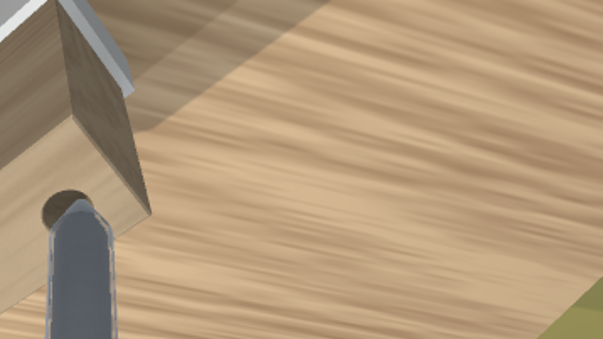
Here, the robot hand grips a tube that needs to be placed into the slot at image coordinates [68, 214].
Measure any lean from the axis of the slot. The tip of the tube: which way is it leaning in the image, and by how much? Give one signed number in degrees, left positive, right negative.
-5°

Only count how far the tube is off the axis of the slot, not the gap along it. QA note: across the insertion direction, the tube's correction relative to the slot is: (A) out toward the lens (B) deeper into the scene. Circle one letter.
B

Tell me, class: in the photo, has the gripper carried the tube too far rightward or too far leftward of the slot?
It has carried it too far rightward.
